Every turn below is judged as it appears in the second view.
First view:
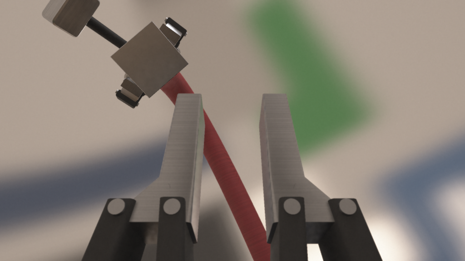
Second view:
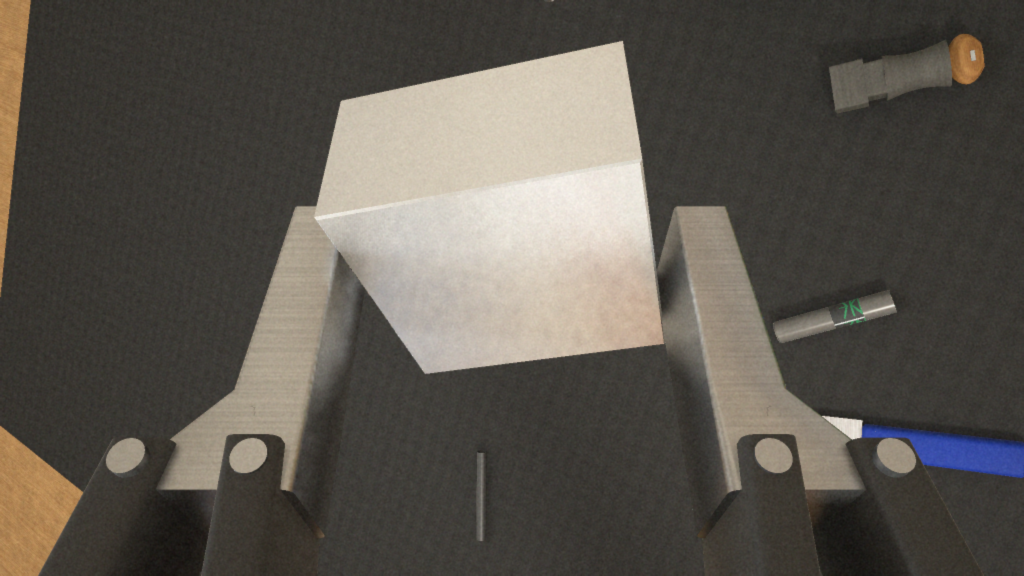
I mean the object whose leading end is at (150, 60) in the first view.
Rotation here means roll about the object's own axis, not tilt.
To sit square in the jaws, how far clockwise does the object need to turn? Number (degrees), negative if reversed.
14
